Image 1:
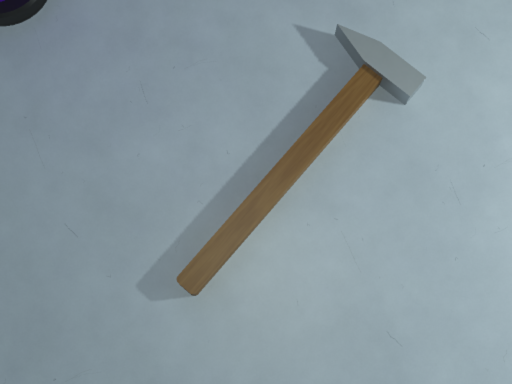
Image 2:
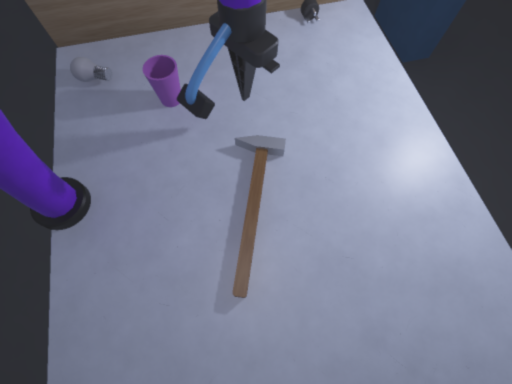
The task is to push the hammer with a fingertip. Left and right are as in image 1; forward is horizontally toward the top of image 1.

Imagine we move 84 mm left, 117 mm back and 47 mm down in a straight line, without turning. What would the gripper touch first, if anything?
Nothing
